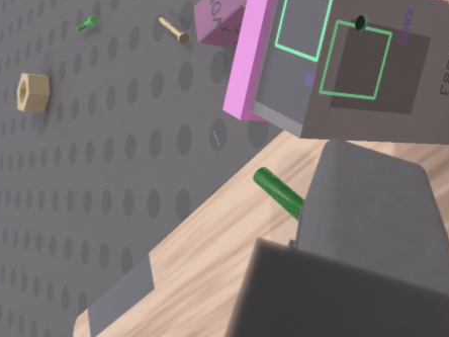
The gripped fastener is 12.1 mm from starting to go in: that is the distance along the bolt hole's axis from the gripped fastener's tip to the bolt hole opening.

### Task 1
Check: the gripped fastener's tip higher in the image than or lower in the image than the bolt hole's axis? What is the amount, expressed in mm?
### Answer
Lower, 31.6 mm
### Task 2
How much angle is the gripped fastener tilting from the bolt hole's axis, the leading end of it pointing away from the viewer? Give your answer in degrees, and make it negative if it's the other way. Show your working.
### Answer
Leading end at (260, 174)
10 mm back along its center line: (298, 207)
If it were straight, that would be at (296, 199)
The difference has a component of 5.3 px away from the viewer
At about 4.96 px/mm, that's 5.3 / 4.96 = 1.1 mm
Its back end leans asin(1.1 / 10) = 6° that way, so its leading end points toward the viewer
So: -6
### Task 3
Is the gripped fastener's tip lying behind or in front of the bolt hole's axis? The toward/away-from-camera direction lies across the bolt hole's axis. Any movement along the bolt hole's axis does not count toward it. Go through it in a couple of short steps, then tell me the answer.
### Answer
Leading end at (260, 174), bolt hole at (362, 23)
Gap along the axis ≈ 12.1 mm
Pushed straight in, it lands at (223, 149)
Its miss has a component of 76.9 px toward the viewer
Scale that way ≈ 4.18 px/mm
Offset = 76.9 / 4.18 = 18.4 mm
So: In front
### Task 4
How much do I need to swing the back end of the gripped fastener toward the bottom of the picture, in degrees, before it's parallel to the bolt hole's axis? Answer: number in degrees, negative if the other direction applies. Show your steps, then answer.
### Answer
Leading end at (260, 174)
10 mm back along its center line: (298, 207)
If it were straight, that would be at (296, 199)
The difference has a component of 8.2 px toward the bottom of the picture
At about 6.8 px/mm, that's 8.2 / 6.8 = 1.2 mm
Its back end leans asin(1.2 / 10) = 7° that way, so its leading end points toward the top of the picture
So: -7
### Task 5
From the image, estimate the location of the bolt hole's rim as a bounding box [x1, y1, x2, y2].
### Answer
[355, 15, 368, 31]
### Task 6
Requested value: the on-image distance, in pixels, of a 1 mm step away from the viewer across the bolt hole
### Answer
3.8
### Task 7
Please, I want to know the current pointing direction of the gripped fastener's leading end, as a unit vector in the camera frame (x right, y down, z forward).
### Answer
[-0.65, -0.40, 0.65]
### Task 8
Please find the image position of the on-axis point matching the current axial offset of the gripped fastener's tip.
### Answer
(405, 35)
